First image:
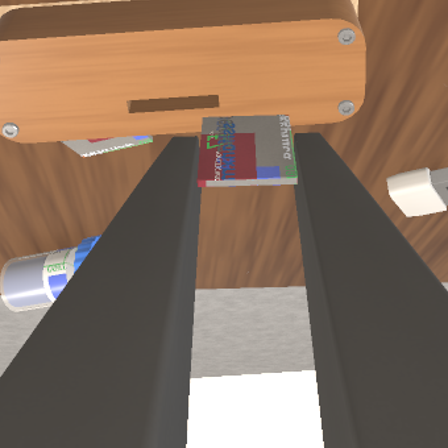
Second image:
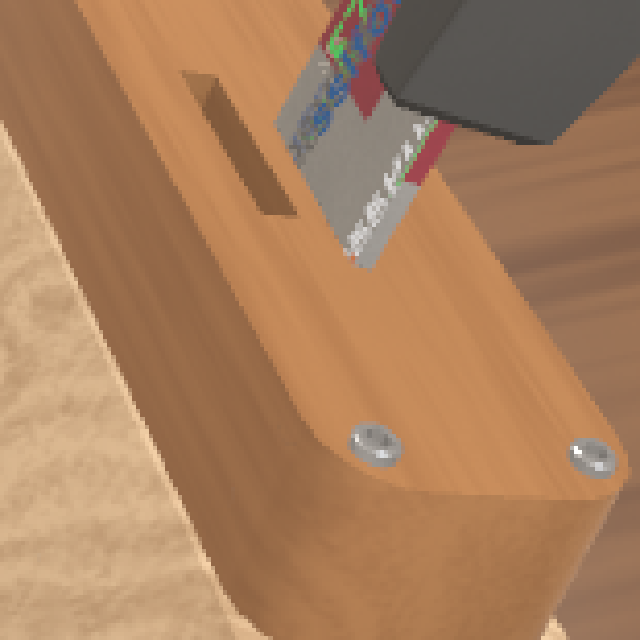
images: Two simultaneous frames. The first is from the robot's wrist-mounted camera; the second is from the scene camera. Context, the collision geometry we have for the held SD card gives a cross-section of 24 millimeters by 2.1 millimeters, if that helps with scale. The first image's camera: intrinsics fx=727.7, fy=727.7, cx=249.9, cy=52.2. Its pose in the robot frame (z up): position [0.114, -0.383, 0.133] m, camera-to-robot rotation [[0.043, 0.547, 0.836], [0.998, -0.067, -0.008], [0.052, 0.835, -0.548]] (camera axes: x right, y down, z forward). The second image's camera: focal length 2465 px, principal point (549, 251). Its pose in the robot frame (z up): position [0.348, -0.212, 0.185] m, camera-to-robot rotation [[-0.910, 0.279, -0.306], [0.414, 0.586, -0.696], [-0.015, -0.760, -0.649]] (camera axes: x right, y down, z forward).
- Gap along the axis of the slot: 7 mm
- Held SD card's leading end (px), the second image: (319, 195)
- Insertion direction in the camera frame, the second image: [-0.40, 0.80, 0.44]
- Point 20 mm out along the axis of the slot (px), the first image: (168, 146)

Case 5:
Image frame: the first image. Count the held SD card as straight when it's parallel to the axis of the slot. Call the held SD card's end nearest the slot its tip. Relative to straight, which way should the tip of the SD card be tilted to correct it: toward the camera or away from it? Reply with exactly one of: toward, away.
toward

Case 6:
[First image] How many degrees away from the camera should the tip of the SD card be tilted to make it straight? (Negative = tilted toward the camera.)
-6.7°

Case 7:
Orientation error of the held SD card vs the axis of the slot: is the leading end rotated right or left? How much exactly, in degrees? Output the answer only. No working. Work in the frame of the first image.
0.8° right
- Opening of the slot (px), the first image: (173, 104)
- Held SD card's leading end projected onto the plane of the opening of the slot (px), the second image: (292, 258)
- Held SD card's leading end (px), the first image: (245, 118)

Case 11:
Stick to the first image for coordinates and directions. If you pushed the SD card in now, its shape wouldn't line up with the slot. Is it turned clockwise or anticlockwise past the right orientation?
It's turned clockwise past it.
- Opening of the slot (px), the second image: (237, 141)
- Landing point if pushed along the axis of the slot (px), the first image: (245, 103)

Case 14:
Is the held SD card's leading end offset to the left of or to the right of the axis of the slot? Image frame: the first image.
Right
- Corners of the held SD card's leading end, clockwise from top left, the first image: (202, 116), (288, 114), (288, 120), (202, 123)
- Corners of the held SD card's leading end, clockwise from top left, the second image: (272, 124), (290, 129), (370, 271), (351, 266)
